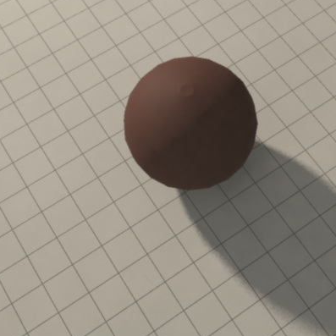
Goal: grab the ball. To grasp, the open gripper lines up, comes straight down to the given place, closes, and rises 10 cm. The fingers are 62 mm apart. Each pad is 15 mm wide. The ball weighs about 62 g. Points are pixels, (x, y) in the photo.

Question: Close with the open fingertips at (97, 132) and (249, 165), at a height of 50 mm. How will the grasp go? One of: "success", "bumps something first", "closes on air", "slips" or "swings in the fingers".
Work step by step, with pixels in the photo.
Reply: Way in: clear.
The fingers overlap it by 4 mm from their tips.
They meet a corner or a slope.
That's too steep for friction to hold.
Answer: slips
